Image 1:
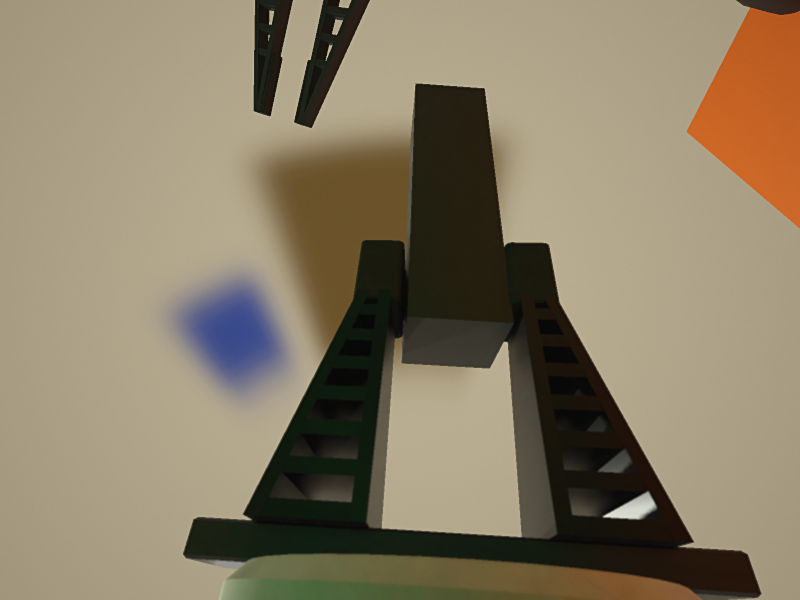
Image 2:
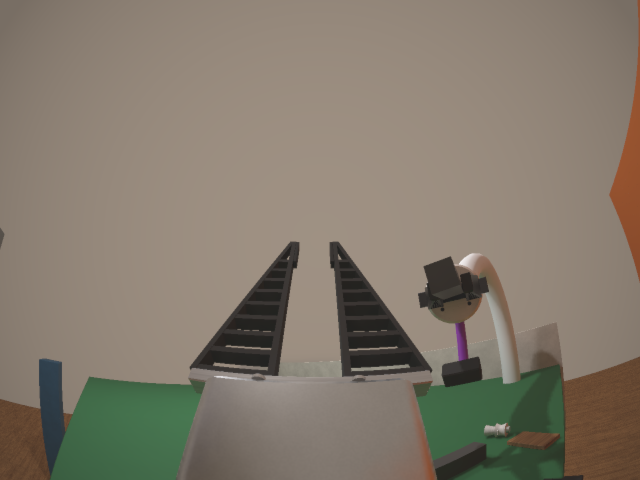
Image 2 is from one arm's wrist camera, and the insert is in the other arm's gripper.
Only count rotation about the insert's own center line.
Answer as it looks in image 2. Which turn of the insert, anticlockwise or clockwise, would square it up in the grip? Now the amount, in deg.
6° clockwise

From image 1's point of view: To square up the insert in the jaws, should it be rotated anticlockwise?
yes

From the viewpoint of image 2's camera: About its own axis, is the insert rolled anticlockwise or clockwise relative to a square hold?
anticlockwise

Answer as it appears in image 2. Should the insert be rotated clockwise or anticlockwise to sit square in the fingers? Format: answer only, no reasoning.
clockwise
